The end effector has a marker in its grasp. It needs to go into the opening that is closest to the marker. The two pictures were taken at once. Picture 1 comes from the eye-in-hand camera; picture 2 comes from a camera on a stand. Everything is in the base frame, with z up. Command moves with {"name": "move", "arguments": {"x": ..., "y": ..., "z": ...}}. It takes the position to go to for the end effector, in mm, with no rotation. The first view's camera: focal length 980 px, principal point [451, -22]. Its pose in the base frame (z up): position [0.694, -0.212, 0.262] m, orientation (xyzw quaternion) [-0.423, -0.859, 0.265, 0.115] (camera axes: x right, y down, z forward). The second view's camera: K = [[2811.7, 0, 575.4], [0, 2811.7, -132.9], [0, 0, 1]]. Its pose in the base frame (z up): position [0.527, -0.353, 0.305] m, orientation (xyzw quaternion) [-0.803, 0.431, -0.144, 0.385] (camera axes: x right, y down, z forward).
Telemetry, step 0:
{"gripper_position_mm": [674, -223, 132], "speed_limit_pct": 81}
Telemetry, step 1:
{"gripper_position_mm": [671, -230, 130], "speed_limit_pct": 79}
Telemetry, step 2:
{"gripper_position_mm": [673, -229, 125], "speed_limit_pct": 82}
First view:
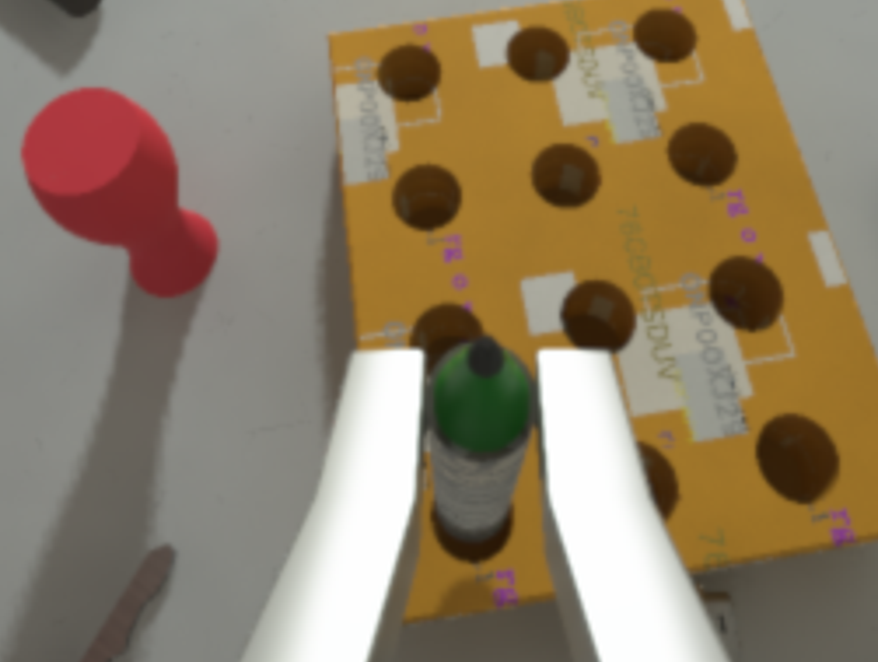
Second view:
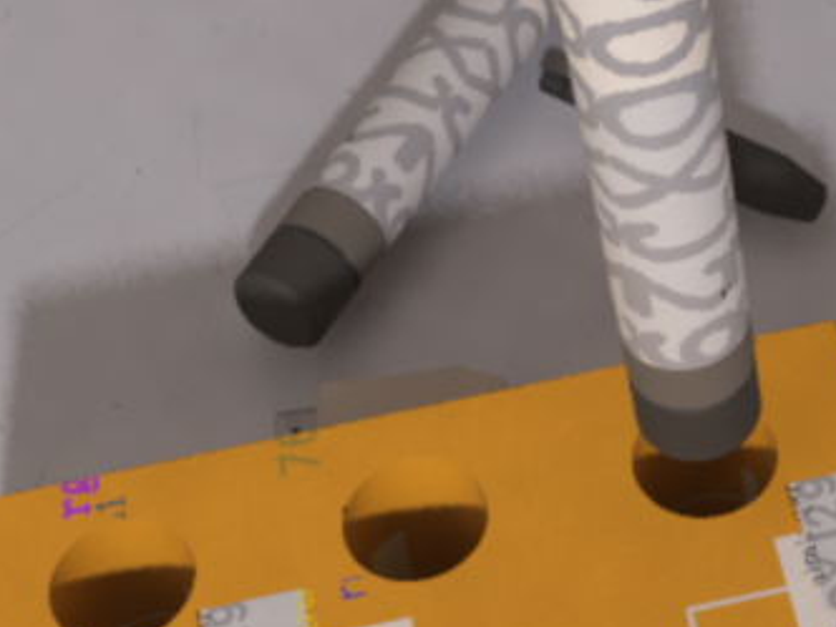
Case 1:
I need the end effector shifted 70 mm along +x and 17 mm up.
{"name": "move", "arguments": {"x": 743, "y": -229, "z": 142}}
